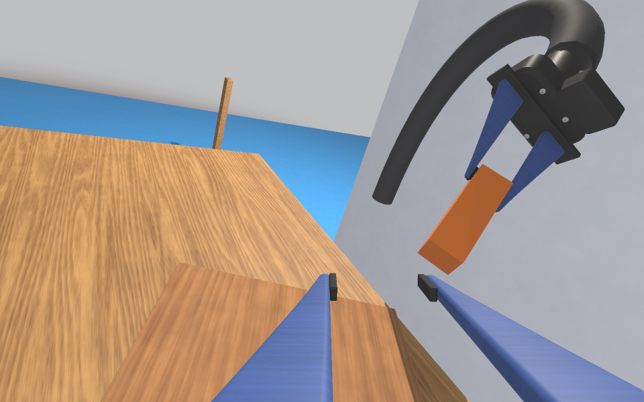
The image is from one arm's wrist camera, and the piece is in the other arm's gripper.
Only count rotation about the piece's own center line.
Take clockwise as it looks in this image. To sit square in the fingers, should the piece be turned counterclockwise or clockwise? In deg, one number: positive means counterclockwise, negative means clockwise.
-23
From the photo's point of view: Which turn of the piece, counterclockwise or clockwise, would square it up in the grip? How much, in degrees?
23° clockwise
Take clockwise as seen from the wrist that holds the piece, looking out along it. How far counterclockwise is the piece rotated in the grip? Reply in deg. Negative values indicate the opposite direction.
-23
